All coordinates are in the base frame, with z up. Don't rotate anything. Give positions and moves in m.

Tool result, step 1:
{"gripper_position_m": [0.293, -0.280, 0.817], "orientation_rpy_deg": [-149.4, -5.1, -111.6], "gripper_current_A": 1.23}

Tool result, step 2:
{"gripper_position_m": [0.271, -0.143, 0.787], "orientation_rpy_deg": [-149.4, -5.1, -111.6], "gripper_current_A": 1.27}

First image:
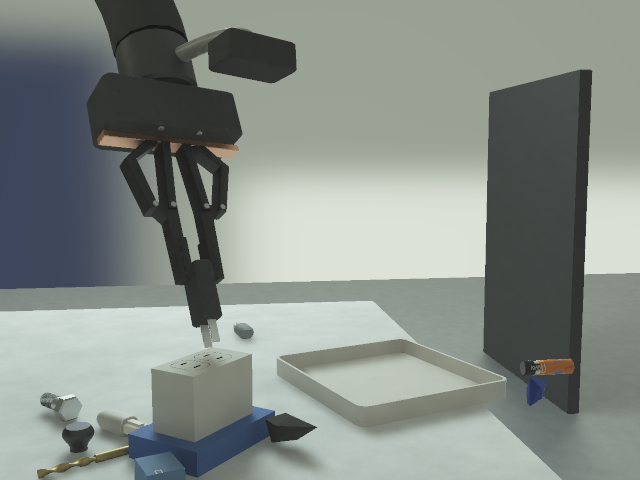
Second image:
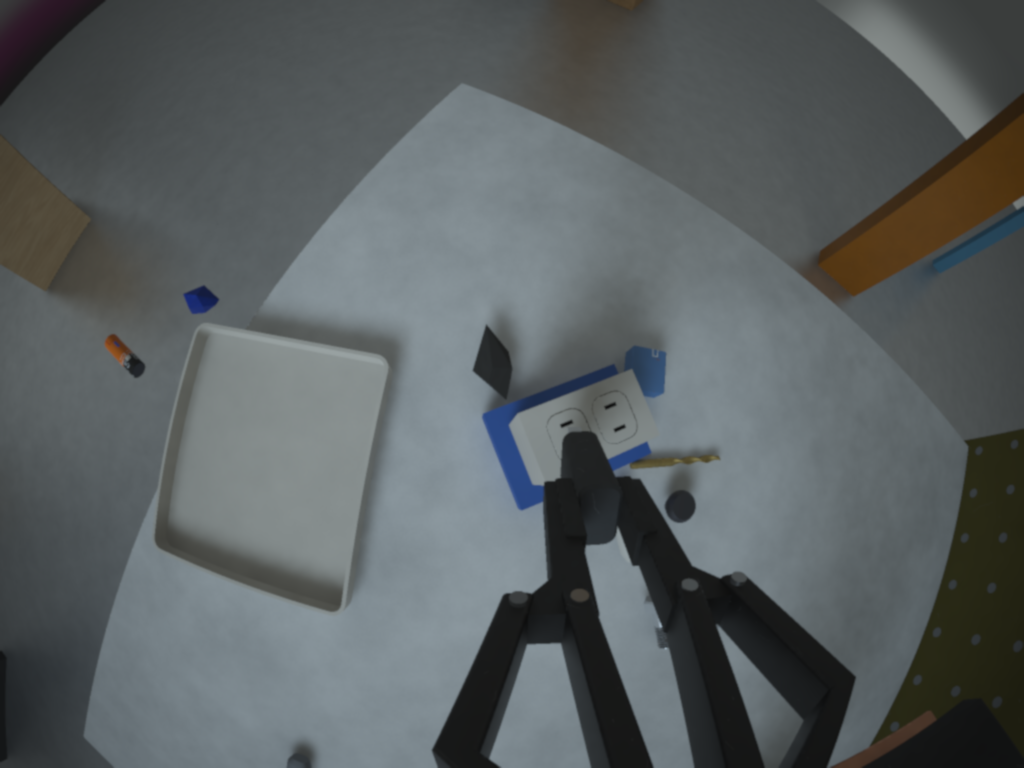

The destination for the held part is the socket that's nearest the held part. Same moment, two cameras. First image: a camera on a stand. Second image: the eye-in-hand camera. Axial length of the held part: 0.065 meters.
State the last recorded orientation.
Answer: [-149.4, -5.1, -111.6]
